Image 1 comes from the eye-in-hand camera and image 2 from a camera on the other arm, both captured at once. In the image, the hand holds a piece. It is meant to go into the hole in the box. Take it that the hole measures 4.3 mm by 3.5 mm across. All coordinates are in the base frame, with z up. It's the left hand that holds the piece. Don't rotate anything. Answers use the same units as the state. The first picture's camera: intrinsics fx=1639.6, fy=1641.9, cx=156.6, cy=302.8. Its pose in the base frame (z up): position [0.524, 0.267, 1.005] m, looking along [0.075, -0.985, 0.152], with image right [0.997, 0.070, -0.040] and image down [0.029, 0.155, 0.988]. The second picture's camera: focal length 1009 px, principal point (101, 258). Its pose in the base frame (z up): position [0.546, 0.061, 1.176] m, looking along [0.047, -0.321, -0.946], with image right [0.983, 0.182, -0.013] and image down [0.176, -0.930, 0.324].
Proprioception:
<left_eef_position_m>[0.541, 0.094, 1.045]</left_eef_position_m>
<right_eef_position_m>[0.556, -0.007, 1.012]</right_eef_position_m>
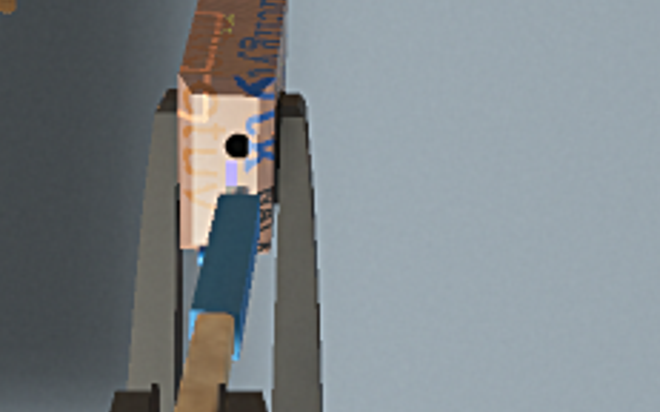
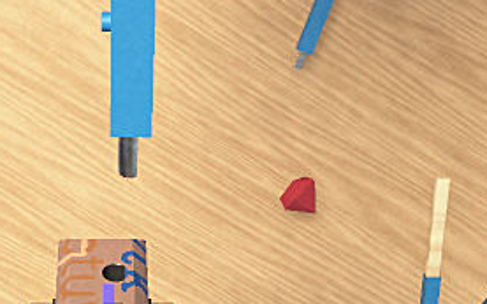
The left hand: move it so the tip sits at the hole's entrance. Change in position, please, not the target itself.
[0.001, -0.019, -0.006]
